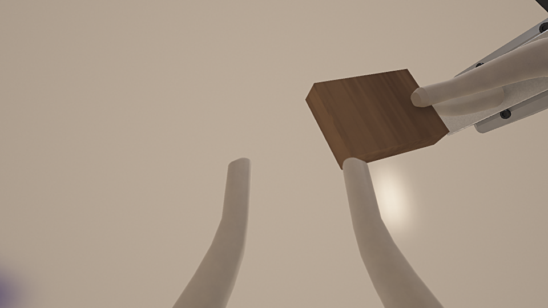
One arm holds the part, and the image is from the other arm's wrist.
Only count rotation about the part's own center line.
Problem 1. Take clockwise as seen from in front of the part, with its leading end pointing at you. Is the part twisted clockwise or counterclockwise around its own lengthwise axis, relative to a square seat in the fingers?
counterclockwise
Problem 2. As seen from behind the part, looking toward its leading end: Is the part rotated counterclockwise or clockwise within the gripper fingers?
clockwise
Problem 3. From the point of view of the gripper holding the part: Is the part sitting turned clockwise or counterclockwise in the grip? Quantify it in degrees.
12° clockwise
